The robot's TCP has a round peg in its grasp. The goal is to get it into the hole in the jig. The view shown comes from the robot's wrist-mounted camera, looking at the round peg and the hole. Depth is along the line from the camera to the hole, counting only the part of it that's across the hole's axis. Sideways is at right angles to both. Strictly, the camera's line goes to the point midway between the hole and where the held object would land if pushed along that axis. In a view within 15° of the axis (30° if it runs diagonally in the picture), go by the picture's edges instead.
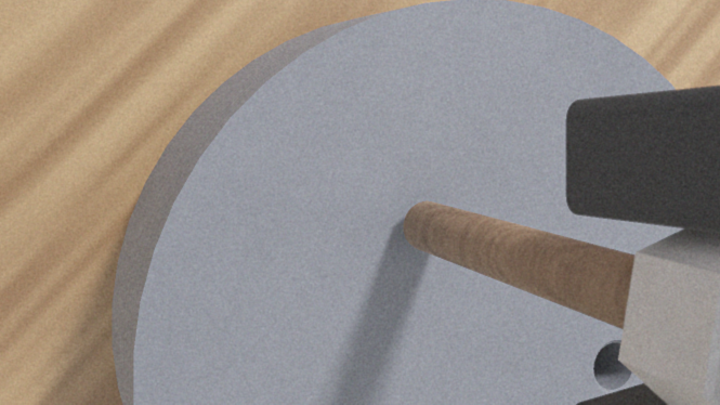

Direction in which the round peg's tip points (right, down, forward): [-0.41, 0.00, 0.91]
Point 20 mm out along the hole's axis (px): (697, 404)
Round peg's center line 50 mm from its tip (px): (631, 292)
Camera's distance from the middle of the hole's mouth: 16.0 cm
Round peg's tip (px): (426, 225)
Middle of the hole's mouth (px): (615, 367)
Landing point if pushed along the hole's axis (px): (418, 223)
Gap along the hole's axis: 3 mm
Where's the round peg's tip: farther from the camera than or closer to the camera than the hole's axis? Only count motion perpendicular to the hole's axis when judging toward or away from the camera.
Closer
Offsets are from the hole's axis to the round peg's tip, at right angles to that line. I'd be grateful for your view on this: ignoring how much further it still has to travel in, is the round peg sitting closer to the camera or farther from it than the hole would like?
closer
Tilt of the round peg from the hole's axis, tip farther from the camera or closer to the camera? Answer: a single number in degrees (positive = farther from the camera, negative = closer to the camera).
0
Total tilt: 0 degrees
